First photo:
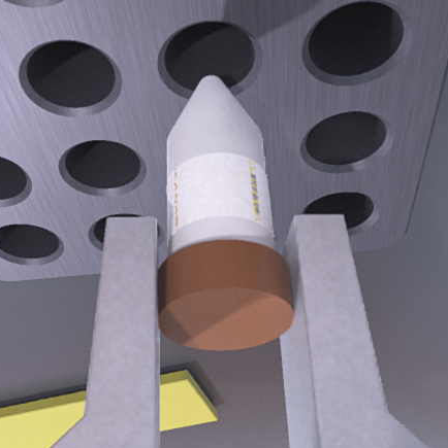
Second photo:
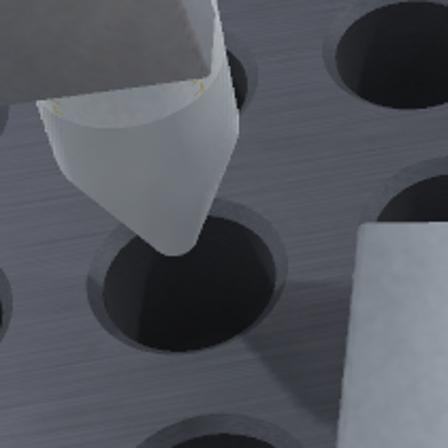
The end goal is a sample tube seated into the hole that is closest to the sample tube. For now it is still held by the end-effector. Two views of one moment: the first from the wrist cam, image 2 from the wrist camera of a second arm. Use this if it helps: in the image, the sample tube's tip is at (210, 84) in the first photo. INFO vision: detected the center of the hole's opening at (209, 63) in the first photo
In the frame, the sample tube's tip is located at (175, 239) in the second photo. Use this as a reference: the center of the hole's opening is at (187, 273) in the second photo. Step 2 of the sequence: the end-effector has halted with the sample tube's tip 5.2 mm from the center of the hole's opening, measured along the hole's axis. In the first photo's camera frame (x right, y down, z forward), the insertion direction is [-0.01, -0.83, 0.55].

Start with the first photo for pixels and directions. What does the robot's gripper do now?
It's lined up and straight, so slide it straight in.
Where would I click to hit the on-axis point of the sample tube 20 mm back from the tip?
(215, 167)
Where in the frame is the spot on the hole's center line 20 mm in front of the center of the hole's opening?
(214, 143)
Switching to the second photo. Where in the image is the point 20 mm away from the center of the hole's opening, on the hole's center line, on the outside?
(150, 132)
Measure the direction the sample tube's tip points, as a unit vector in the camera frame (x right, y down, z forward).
[0.04, 0.61, 0.79]
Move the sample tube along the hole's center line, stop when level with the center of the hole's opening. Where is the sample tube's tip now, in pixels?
(184, 272)
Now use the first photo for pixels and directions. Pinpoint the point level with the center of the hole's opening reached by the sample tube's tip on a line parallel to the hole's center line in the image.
(209, 64)
